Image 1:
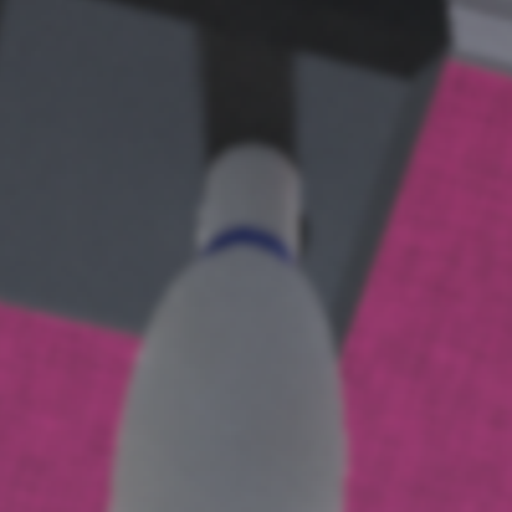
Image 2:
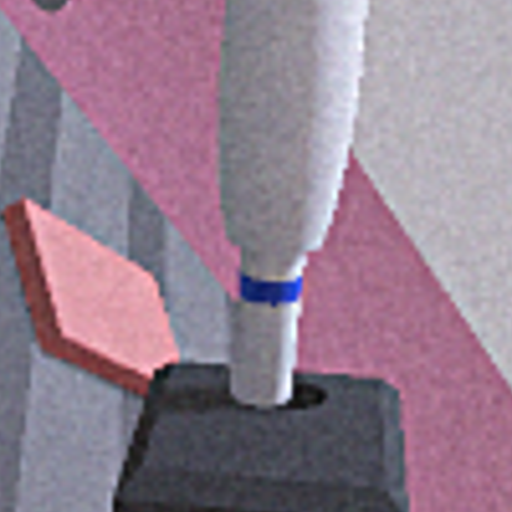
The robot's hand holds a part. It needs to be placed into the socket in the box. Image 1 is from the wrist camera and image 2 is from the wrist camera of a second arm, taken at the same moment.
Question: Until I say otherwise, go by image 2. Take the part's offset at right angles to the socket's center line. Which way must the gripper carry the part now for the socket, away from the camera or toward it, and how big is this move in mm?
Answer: Away from the camera, 1.1 mm.
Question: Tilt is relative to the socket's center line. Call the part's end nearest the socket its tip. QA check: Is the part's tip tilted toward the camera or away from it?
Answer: The tip is tilted 2° away from the camera.
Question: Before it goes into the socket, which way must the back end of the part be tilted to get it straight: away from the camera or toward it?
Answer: The back end must be tilted 2° away from the camera.
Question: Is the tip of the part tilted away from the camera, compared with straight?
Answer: Yes
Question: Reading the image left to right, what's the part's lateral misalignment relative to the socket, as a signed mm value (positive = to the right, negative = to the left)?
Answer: -3.2 mm
